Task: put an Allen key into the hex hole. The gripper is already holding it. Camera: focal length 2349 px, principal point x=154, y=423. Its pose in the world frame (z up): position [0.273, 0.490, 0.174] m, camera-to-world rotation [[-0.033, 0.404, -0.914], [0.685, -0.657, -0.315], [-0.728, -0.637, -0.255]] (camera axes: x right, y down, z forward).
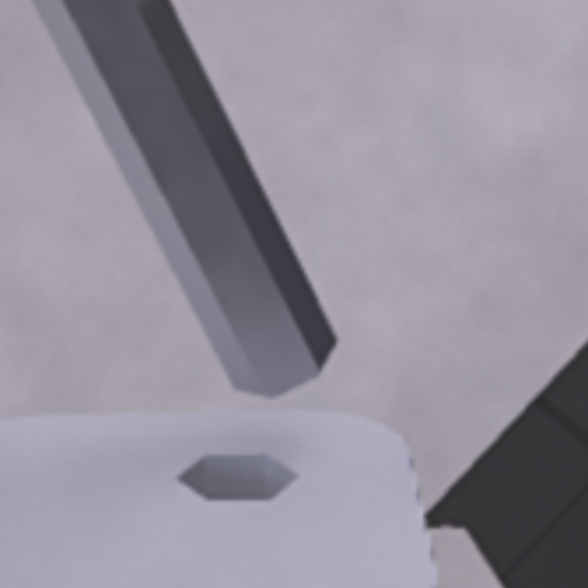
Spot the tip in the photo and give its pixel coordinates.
x=289, y=370
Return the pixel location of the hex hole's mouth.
x=237, y=477
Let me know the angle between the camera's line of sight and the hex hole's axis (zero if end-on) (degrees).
65°
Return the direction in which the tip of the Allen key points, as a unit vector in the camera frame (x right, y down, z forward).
[0.44, 0.80, 0.41]
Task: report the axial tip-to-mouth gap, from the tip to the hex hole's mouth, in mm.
5.7 mm
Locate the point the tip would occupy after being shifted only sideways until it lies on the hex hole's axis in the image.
x=237, y=404
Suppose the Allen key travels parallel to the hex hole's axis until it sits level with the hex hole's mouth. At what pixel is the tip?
x=289, y=441
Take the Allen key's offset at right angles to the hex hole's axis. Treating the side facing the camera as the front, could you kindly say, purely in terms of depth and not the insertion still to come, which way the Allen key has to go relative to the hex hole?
Toward the front
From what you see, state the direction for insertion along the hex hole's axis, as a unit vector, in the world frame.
[0.00, -0.71, -0.70]
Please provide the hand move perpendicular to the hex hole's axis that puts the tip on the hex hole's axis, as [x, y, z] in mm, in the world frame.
[6.1, -2.7, 2.7]
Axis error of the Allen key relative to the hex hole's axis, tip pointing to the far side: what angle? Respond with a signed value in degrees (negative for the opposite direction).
4
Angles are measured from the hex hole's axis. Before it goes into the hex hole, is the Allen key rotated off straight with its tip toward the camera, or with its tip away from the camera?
It's rotated with its tip away from the camera.
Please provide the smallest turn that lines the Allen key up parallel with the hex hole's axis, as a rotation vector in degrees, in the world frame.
[-25, -3, 3]
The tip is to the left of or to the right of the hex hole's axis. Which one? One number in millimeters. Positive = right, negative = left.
3.7
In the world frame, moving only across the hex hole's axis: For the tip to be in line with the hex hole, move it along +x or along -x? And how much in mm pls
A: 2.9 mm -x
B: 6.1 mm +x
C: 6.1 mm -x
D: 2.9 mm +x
B
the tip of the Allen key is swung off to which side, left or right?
right
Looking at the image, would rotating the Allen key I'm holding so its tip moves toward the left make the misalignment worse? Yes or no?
No
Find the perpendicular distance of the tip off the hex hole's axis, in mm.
7.2 mm
